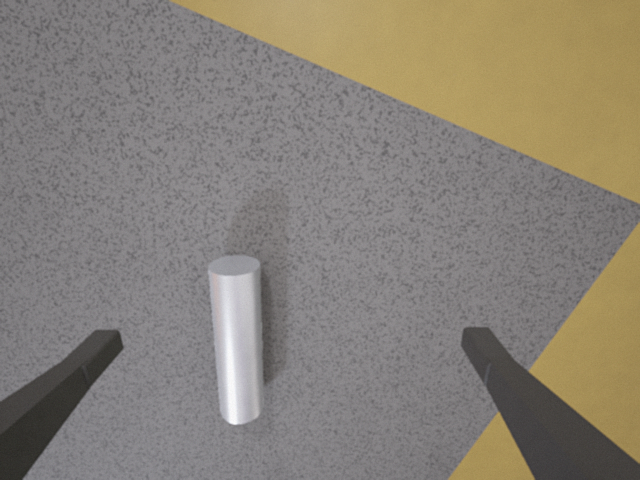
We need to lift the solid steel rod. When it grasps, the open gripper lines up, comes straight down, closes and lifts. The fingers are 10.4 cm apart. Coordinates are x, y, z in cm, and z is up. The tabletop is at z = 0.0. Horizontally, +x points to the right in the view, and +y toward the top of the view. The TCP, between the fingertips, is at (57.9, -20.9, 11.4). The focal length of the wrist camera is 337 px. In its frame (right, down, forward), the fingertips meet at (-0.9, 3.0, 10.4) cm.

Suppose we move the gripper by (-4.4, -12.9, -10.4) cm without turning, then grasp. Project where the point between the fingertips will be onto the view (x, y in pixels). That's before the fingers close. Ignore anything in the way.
(248, 398)

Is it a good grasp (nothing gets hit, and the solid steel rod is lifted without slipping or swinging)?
No.
